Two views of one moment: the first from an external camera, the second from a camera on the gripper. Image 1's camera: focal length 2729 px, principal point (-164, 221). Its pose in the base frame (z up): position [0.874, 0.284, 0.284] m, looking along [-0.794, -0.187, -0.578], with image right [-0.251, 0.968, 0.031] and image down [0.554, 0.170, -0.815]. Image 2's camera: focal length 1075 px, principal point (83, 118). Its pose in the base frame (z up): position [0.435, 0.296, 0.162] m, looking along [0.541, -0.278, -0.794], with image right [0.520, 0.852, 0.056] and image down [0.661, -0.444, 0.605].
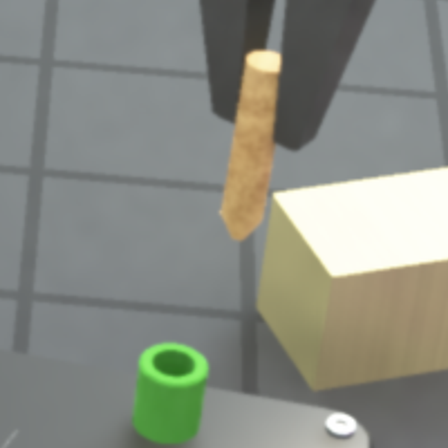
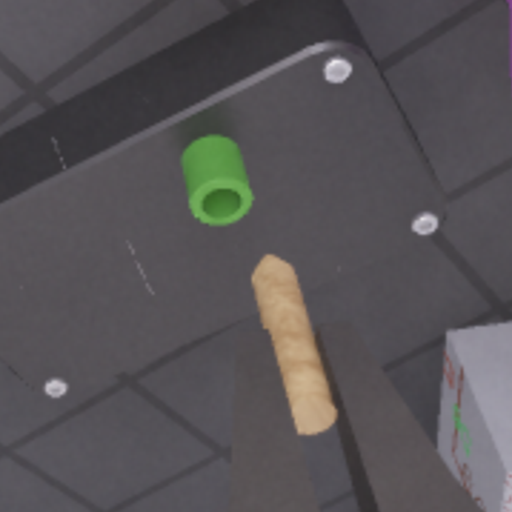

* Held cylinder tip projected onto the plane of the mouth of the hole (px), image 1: (221, 350)
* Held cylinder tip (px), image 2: (269, 260)
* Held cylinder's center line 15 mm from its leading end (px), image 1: (253, 147)
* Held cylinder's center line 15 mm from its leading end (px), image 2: (289, 335)
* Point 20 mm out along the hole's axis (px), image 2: (243, 293)
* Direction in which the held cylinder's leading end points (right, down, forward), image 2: [-0.03, -0.54, 0.84]
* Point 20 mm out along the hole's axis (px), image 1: (187, 254)
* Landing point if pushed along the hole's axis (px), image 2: (243, 166)
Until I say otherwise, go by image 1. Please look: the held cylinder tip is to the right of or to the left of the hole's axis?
Right
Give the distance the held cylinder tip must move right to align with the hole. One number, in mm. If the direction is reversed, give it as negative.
-6.8
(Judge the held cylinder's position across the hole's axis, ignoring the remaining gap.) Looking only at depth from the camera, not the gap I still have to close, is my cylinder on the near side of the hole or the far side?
It's on the far side.
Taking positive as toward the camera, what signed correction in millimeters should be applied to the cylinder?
+4.8 mm
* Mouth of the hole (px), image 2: (221, 203)
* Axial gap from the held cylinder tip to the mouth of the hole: 21.1 mm
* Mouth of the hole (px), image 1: (173, 363)
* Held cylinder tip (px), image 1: (238, 236)
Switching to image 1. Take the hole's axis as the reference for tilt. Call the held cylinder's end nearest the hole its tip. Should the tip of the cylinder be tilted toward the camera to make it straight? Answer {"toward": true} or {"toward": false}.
{"toward": false}
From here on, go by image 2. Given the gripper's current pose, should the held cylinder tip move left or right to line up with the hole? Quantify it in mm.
4.8 mm left
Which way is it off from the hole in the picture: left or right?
Right
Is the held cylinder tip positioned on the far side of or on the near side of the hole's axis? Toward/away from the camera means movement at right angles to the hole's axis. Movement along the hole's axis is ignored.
Near side
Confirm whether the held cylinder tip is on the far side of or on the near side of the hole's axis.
Near side
